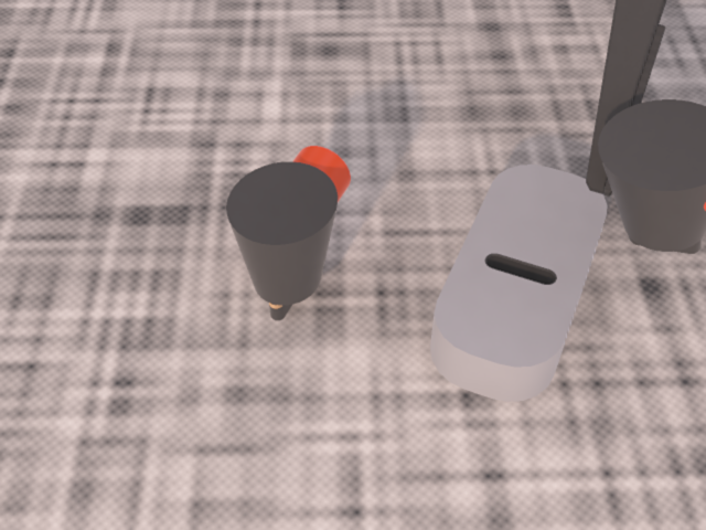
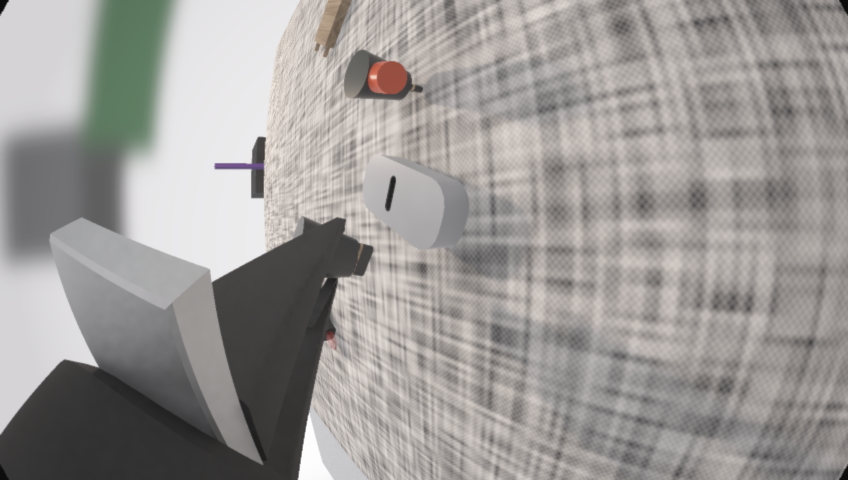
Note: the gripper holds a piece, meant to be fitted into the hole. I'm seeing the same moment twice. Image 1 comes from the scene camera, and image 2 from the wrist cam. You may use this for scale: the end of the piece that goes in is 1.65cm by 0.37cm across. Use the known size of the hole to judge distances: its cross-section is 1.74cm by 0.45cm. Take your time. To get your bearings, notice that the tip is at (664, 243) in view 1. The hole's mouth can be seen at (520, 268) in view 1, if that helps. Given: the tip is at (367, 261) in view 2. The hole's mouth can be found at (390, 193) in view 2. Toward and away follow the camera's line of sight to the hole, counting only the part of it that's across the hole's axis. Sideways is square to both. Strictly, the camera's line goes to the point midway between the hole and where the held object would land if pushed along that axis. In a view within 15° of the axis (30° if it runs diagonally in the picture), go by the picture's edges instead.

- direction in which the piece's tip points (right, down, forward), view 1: [0.24, 0.57, 0.79]
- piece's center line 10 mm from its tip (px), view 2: (348, 257)
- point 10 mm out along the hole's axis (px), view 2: (372, 193)
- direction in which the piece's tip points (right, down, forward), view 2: [0.81, 0.21, 0.54]
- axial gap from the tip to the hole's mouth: 12 mm
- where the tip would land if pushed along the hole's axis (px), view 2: (389, 259)
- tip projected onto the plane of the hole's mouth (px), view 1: (651, 277)

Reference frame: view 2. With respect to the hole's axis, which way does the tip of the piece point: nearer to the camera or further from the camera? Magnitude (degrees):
5.2° nearer

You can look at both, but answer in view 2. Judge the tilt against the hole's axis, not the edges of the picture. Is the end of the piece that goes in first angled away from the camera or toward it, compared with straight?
toward

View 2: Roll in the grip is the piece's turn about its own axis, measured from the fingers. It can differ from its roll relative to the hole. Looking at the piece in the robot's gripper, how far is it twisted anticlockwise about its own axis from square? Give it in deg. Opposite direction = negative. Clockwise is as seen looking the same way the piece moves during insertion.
+1.1

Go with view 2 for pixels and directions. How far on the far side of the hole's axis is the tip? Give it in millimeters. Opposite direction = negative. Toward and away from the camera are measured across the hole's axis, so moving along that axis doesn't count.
+3

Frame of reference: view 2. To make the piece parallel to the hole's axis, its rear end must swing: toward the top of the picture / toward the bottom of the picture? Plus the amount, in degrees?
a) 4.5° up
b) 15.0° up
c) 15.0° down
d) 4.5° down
c
